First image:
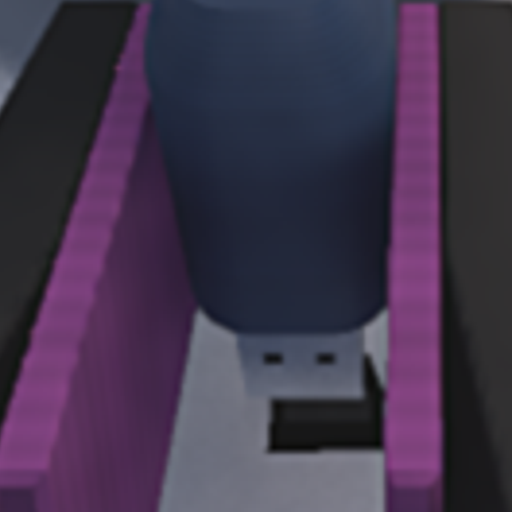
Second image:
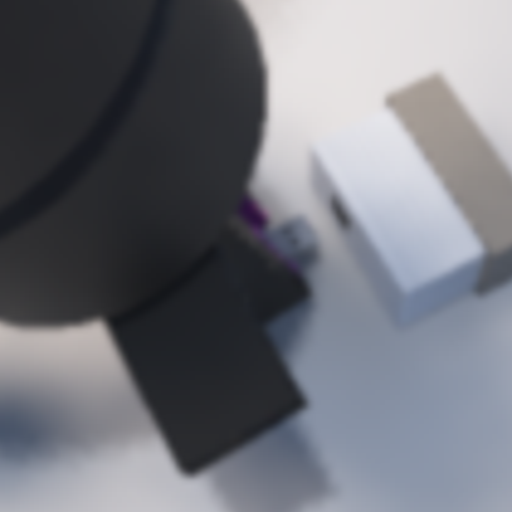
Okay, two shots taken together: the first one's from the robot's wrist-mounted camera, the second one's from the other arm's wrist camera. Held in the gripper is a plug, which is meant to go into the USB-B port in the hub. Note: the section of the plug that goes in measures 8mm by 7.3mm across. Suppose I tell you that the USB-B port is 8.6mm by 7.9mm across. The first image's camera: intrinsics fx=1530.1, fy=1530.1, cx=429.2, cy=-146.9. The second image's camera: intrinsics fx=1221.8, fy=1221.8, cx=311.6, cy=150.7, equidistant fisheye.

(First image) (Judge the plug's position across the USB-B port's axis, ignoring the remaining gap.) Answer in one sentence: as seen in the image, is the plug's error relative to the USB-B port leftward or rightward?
Its error is leftward.
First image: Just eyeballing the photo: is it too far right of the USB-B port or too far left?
It's too far left.
